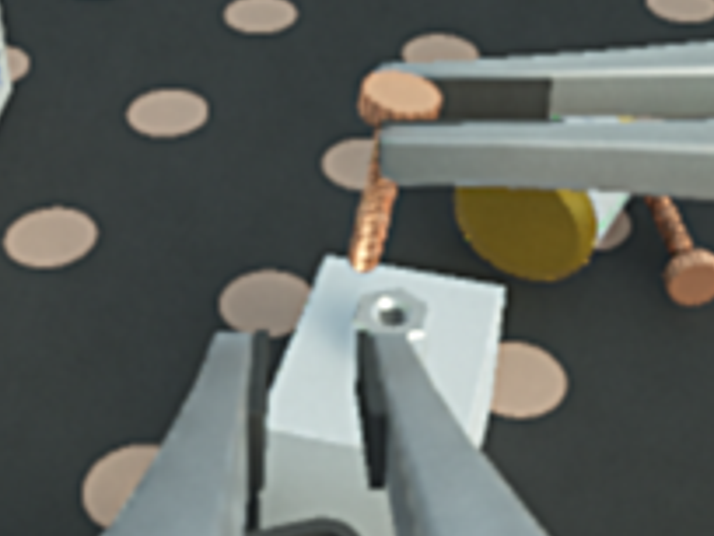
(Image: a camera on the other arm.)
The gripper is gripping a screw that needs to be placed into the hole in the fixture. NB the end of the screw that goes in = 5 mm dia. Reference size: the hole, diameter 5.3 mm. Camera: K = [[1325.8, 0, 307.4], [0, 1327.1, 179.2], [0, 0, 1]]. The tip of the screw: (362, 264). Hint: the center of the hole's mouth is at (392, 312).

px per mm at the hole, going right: 5.8
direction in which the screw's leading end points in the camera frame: [-0.15, 0.80, 0.58]
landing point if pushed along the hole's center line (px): (361, 312)

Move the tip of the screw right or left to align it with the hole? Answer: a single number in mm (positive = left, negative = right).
-5

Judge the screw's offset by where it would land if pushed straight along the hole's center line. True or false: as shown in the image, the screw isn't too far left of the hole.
False

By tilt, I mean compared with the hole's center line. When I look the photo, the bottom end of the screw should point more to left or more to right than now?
right

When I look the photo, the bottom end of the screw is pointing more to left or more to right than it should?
left
